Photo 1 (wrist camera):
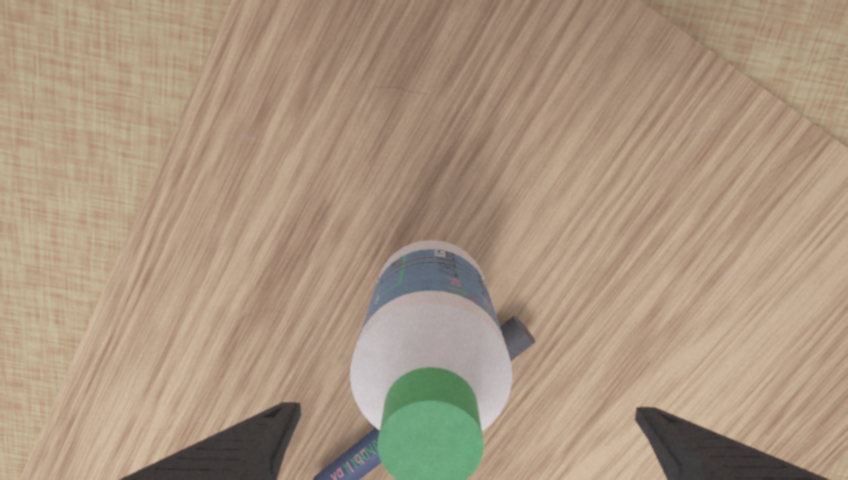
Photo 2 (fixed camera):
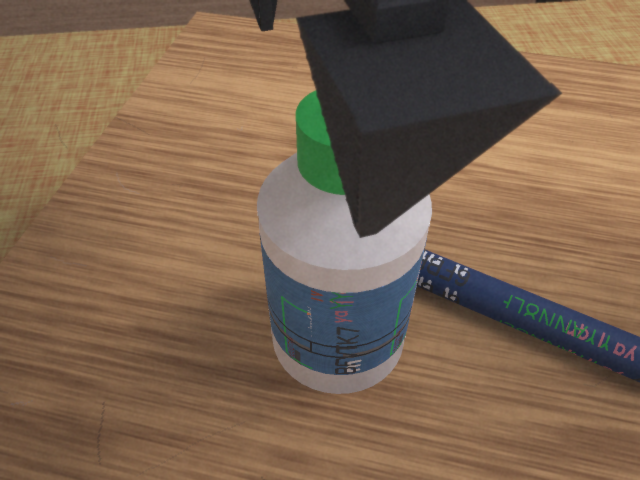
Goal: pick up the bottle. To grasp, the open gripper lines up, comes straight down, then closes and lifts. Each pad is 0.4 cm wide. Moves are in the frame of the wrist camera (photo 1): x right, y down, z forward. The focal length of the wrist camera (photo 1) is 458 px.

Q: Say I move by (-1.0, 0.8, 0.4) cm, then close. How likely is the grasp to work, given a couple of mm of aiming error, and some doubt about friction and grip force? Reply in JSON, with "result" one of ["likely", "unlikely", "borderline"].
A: {"result": "likely"}

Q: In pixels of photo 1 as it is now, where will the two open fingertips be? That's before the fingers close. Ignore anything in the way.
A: (267, 433) and (590, 438)

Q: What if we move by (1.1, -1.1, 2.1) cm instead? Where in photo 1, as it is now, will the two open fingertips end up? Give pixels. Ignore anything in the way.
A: (354, 348) and (638, 351)

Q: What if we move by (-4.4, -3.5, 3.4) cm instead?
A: (199, 268) and (458, 270)
